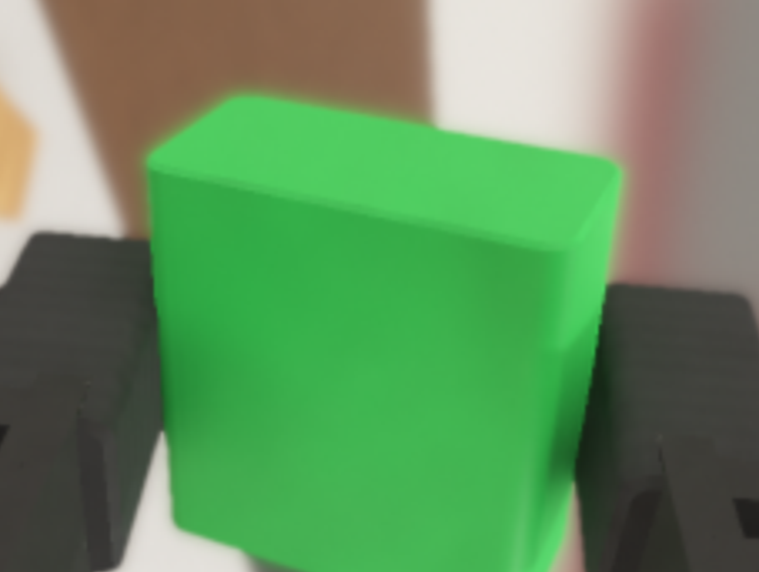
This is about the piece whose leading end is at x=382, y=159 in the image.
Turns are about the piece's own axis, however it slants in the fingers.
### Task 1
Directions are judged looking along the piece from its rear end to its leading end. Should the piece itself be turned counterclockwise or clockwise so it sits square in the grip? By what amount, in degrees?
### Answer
clockwise, 19°
